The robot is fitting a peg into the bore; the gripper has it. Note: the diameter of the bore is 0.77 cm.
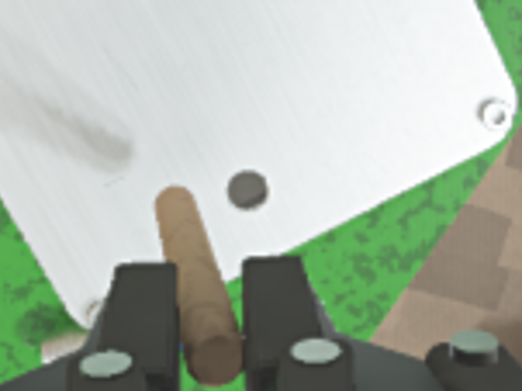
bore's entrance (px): (247, 191)
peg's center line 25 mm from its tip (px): (188, 253)
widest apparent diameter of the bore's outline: 41 px
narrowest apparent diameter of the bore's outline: 39 px
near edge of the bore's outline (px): (246, 171)
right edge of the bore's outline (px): (267, 190)
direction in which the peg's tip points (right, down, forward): [-0.21, -0.16, 0.96]
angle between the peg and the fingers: 6°
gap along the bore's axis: 13 mm
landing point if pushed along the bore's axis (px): (176, 181)
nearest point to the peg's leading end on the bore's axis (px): (251, 215)

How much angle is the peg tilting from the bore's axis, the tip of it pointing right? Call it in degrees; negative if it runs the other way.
-6

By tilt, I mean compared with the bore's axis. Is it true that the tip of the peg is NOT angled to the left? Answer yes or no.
no

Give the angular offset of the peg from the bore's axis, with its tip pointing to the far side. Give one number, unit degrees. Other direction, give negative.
+1

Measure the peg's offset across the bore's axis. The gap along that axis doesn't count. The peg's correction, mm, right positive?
13 mm

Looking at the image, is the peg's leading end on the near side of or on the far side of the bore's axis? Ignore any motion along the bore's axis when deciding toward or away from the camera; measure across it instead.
near side
